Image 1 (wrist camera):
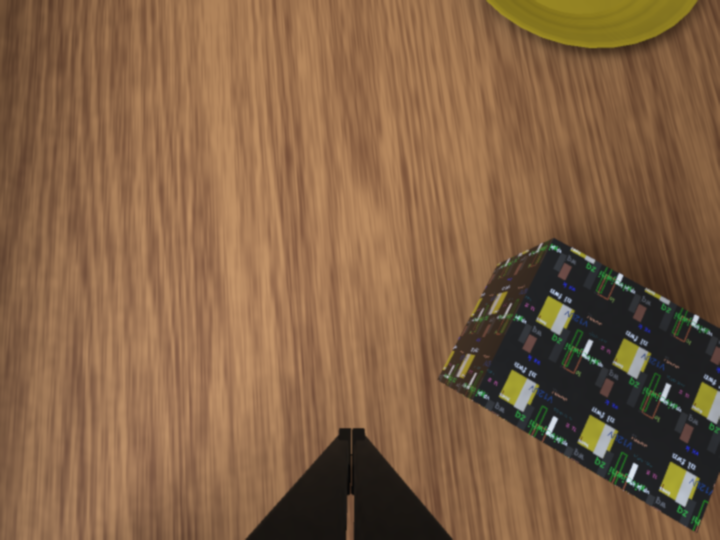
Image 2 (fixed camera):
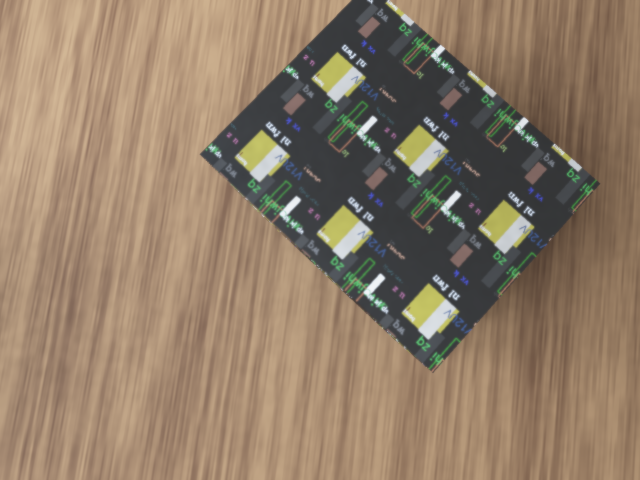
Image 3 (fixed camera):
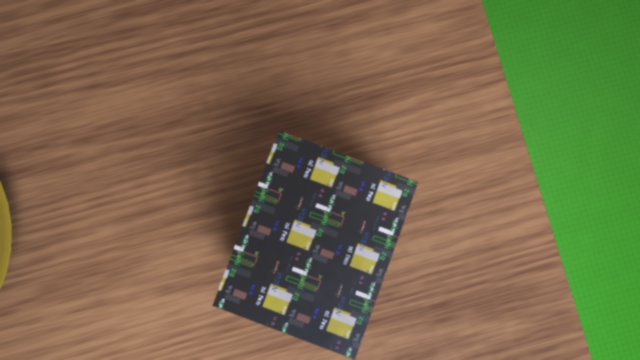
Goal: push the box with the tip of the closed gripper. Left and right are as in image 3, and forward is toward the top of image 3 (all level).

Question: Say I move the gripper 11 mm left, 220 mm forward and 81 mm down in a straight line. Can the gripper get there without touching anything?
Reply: No.
